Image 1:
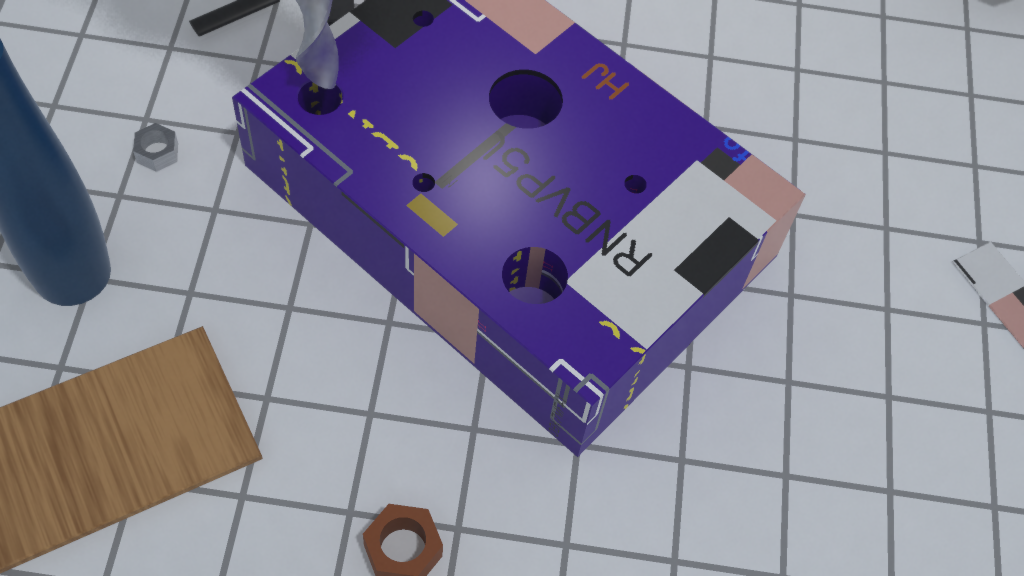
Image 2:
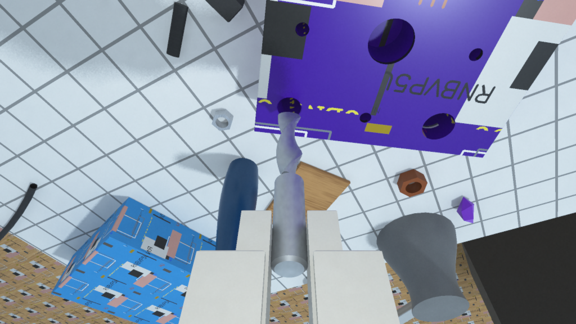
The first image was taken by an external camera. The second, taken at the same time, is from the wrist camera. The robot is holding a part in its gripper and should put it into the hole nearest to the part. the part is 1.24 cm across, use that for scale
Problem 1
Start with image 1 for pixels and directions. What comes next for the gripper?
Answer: It's lined up and straight, so slide it straight in.
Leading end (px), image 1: (318, 76)
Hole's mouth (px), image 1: (319, 96)
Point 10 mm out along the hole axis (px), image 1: (317, 75)
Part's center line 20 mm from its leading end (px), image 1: (314, 31)
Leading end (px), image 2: (289, 116)
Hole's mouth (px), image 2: (289, 108)
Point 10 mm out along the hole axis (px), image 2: (289, 118)
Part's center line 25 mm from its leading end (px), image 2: (289, 144)
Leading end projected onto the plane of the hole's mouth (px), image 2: (289, 107)
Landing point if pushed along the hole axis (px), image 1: (320, 95)
